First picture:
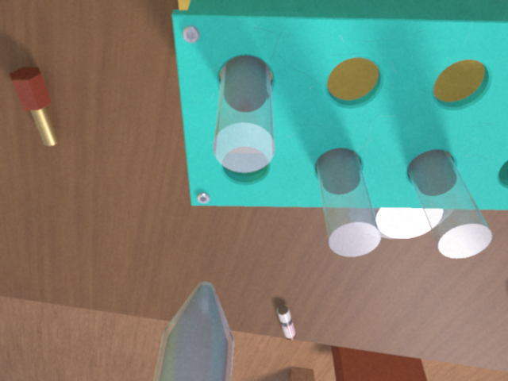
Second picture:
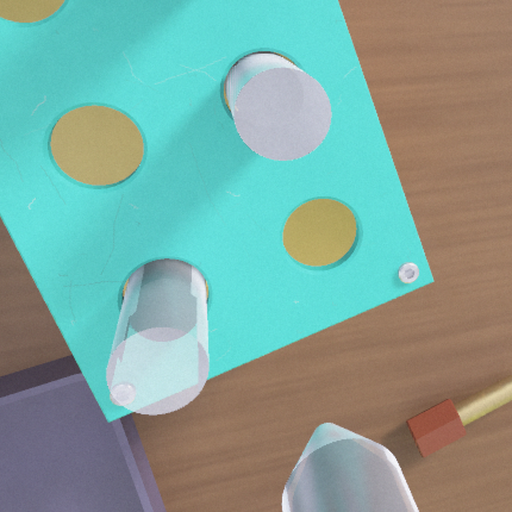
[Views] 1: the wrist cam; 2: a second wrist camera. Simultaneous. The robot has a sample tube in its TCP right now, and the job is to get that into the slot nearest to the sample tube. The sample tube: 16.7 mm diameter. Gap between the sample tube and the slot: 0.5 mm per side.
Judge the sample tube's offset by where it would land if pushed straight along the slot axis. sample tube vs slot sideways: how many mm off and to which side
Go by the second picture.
12.8 mm, left
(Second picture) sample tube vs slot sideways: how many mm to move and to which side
12.8 mm, right
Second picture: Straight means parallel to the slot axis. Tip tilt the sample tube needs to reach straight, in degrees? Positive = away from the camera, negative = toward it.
+2°
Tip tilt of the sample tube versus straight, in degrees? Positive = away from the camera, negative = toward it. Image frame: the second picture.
-2°
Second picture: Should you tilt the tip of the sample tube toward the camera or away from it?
away
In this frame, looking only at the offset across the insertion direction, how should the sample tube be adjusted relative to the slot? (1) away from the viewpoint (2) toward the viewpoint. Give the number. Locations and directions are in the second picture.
2
